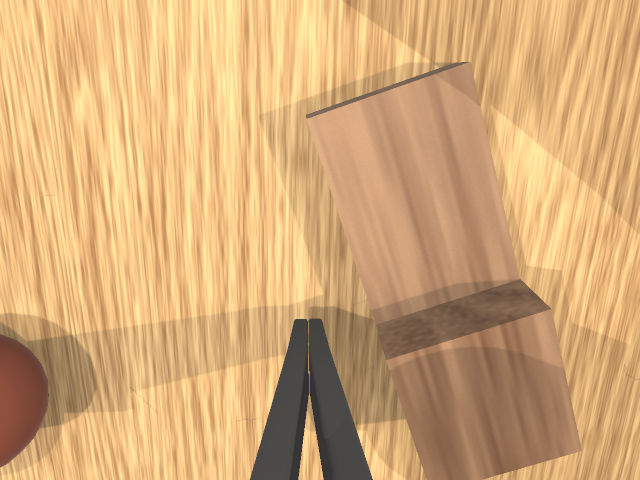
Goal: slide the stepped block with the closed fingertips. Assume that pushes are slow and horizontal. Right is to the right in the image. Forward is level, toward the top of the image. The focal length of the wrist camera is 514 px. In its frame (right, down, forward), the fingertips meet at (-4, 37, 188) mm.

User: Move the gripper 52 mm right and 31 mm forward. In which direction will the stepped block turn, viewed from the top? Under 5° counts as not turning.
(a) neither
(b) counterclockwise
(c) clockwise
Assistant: c

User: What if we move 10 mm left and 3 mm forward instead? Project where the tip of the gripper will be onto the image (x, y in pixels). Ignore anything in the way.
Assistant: (281, 336)
